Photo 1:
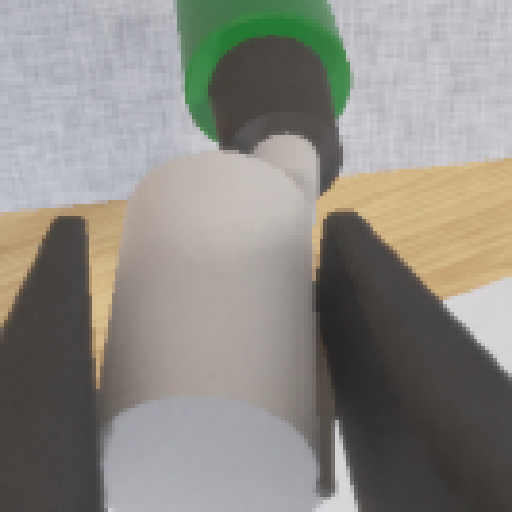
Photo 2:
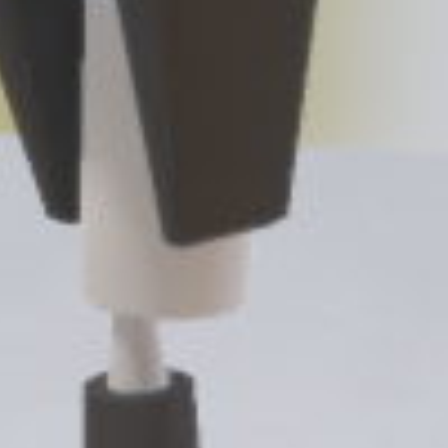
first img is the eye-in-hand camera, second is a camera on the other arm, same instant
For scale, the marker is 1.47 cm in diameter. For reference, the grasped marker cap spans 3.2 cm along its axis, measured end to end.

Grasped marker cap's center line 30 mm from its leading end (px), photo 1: (202, 458)
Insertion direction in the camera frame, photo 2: [0.07, 0.92, 0.38]
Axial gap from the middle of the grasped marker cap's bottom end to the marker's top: 2.3 mm
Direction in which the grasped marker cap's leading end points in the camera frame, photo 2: [-0.01, 0.89, 0.45]
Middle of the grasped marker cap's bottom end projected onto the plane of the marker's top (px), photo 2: (164, 312)
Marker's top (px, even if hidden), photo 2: (133, 297)
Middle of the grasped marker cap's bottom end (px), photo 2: (163, 292)
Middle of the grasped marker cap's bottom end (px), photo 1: (218, 225)
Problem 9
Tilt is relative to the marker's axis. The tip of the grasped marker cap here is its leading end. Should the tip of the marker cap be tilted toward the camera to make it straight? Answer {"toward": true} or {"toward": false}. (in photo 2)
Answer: {"toward": true}
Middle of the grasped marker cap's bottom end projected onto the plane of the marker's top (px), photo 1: (216, 211)
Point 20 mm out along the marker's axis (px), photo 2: (124, 121)
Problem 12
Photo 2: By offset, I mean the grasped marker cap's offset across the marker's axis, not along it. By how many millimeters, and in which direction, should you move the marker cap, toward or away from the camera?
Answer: 7.5 mm away from the camera
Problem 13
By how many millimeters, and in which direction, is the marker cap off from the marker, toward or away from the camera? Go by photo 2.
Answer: 7.5 mm toward the camera
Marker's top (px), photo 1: (295, 218)
